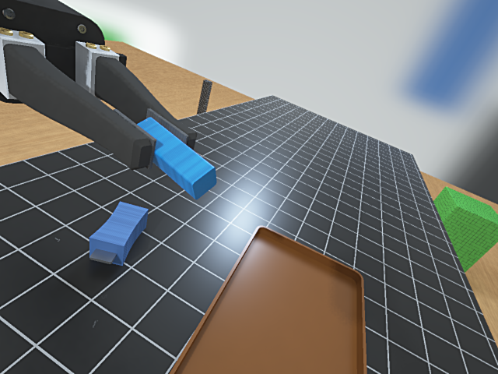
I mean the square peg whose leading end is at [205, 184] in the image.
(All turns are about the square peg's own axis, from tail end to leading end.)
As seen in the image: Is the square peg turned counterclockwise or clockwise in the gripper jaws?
Counterclockwise
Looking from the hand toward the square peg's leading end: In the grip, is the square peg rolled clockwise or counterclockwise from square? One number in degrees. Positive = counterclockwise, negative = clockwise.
-28
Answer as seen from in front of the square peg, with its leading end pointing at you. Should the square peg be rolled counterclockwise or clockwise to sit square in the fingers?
Clockwise
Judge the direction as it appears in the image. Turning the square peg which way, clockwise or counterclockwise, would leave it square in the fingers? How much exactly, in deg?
28 degrees clockwise
